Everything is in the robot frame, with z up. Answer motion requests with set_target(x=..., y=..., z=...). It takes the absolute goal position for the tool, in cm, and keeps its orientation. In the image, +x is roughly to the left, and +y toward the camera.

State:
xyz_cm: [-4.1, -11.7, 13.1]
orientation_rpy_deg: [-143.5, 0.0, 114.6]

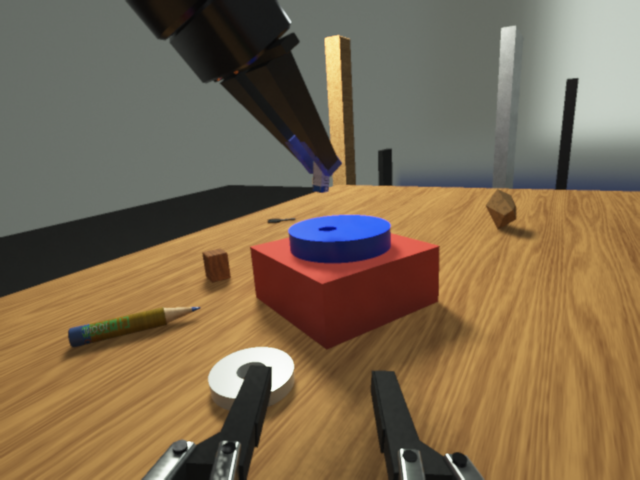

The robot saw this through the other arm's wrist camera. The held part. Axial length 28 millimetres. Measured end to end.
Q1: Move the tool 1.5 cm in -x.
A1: set_target(x=-5.6, y=-11.7, z=13.1)
